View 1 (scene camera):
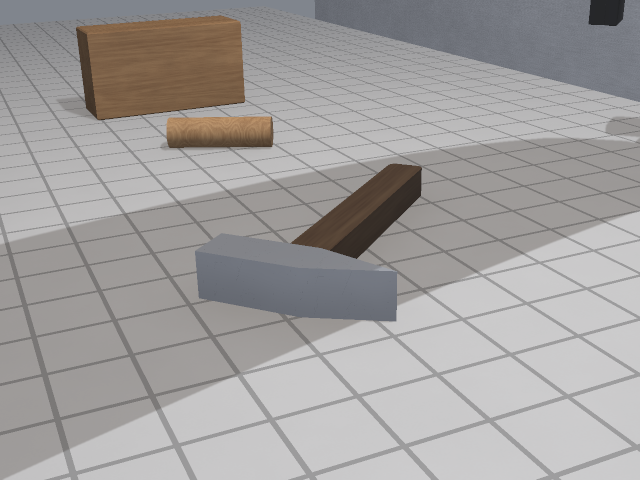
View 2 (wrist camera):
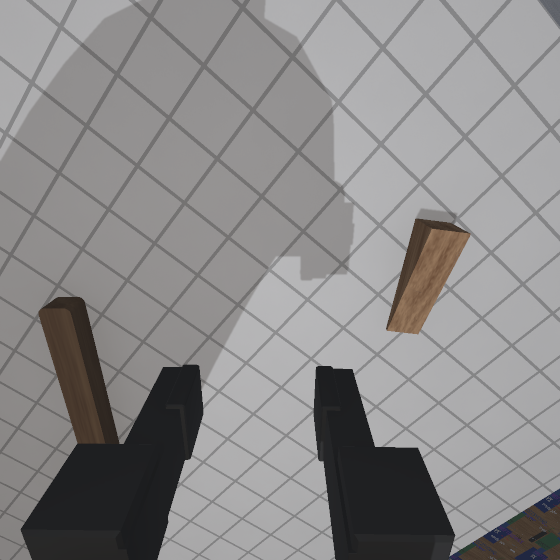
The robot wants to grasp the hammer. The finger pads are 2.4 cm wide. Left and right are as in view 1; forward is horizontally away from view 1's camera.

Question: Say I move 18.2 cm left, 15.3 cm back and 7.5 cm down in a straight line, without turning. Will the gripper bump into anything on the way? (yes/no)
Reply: no
